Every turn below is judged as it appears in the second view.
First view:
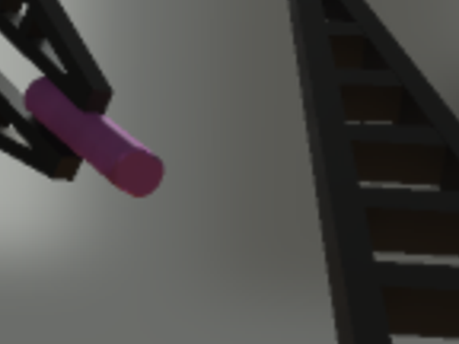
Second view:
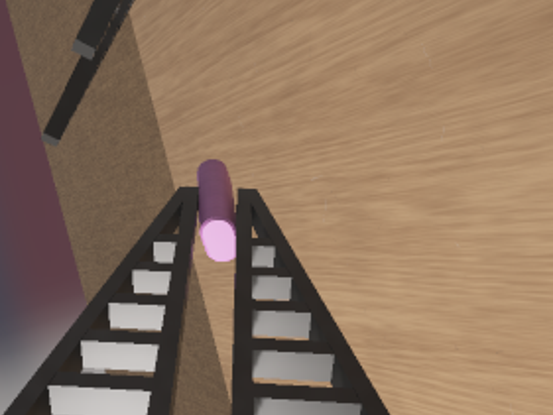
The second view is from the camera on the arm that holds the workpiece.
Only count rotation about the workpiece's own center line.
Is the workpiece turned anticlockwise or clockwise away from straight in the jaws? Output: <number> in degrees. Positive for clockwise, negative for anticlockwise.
-18
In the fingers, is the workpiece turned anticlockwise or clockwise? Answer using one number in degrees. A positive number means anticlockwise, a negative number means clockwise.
18
